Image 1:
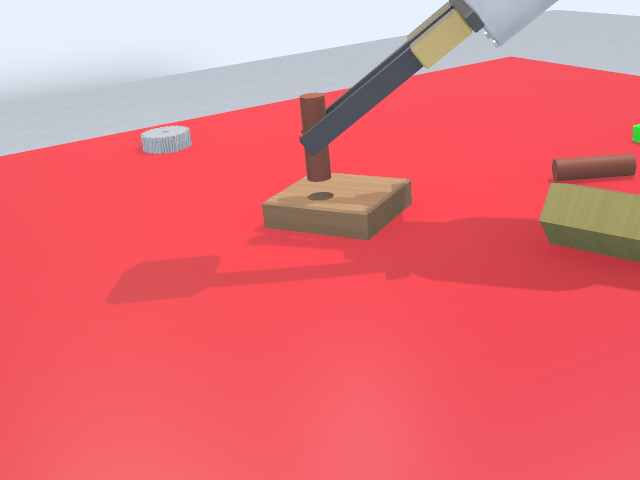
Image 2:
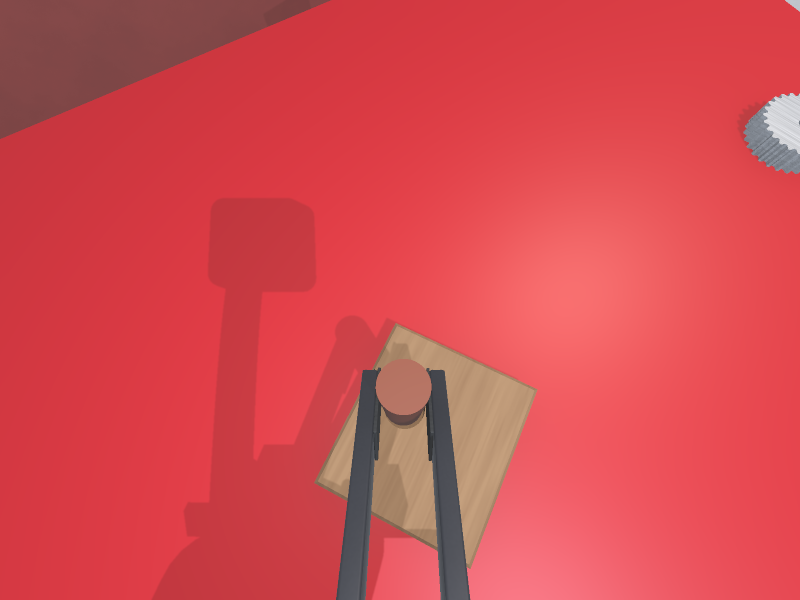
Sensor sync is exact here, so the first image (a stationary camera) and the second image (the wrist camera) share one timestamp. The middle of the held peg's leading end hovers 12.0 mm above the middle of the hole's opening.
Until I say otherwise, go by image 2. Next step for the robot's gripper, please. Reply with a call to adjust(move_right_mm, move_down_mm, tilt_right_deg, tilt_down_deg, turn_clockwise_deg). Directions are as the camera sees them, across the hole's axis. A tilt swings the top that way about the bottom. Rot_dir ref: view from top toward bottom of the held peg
adjust(0.6, -0.1, 0, 0, 0)
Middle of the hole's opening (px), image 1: (320, 196)
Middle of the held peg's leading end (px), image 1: (319, 178)
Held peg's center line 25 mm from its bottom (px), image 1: (315, 138)
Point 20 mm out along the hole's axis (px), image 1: (317, 165)
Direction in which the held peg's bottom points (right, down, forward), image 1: [0.08, 0.93, 0.37]
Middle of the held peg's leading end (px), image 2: (403, 405)
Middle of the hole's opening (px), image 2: (404, 407)
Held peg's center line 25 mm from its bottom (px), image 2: (403, 397)
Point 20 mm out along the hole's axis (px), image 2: (404, 402)
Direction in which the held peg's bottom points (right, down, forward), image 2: [0.01, 0.34, 0.94]
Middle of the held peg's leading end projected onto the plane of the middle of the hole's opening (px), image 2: (403, 408)
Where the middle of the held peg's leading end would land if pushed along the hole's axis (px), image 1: (320, 196)
